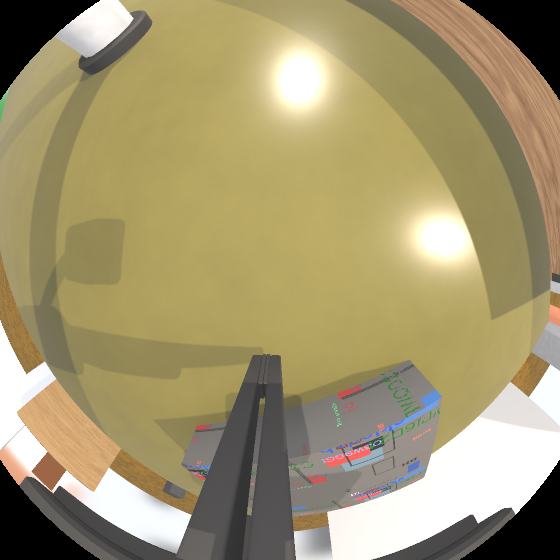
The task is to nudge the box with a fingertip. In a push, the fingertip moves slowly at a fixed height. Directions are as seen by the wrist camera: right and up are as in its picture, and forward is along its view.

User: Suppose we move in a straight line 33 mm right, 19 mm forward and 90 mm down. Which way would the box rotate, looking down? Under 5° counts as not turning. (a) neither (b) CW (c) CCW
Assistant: a
